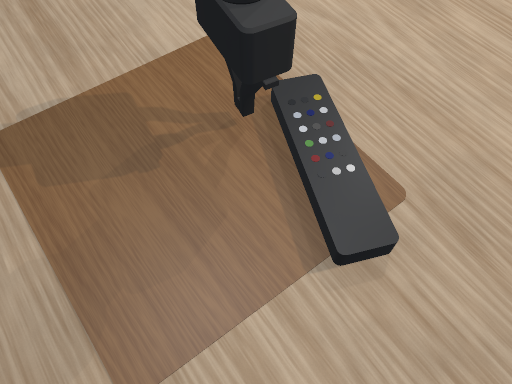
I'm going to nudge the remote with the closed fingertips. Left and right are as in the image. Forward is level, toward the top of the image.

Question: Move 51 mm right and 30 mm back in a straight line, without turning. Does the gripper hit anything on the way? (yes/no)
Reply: yes
